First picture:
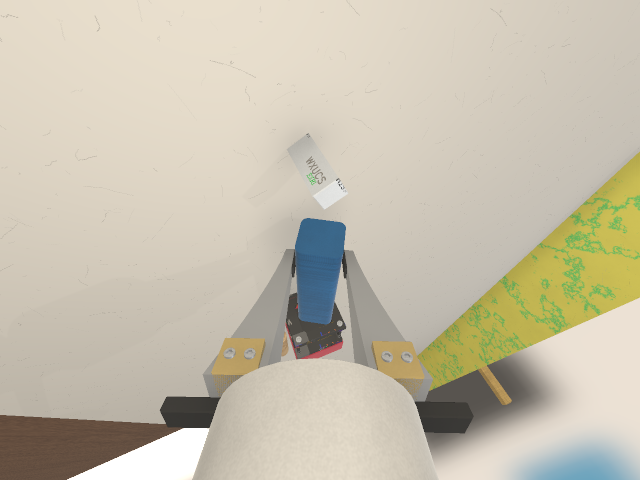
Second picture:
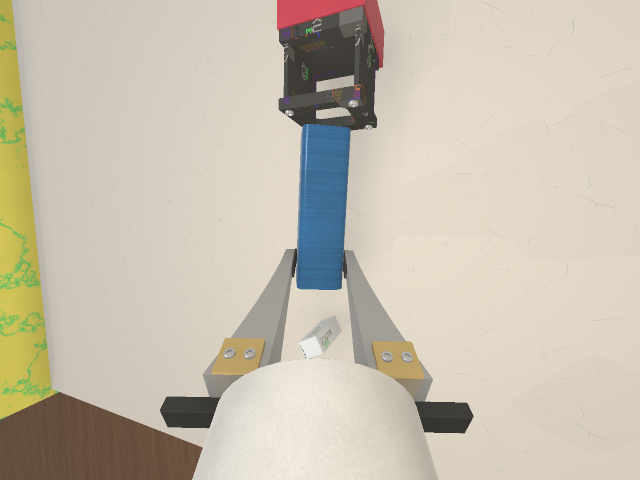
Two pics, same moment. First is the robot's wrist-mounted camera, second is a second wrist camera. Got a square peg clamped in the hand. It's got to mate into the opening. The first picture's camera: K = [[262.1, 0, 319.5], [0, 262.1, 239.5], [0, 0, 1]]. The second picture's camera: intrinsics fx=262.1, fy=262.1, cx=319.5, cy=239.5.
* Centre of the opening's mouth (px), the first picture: [313, 312]
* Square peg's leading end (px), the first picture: [316, 307]
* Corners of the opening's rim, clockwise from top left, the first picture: [293, 304], [322, 294], [334, 321], [303, 333]
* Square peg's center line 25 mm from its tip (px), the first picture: [317, 296]
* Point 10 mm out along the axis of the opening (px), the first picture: [313, 309]
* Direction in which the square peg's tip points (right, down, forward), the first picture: [-0.04, 0.64, 0.77]
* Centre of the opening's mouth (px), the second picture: [329, 119]
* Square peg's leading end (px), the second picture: [324, 132]
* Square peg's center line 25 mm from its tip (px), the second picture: [323, 166]
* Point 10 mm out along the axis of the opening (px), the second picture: [328, 132]
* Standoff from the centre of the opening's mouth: 8.9 mm
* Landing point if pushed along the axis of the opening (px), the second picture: [324, 120]
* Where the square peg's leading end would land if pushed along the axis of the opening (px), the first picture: [316, 310]

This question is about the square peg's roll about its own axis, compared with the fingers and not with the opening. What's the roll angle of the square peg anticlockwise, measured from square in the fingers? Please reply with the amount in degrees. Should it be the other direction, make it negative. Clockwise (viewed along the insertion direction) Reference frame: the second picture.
-7

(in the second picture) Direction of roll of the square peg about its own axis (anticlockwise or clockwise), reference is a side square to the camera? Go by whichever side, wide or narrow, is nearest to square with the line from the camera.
Clockwise

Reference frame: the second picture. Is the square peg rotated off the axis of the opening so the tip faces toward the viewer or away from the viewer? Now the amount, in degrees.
Toward, 2°

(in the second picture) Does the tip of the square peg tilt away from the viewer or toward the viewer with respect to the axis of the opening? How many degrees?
Toward, 2°

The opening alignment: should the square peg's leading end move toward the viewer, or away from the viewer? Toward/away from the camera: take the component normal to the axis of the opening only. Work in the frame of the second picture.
Toward

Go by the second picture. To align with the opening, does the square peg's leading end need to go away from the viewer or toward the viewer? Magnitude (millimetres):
Toward, 2.8 mm

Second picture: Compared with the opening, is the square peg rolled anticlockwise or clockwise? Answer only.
Clockwise

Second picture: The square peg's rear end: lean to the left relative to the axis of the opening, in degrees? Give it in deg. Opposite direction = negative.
1

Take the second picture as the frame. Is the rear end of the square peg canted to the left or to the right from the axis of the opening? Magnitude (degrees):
Left, 1°
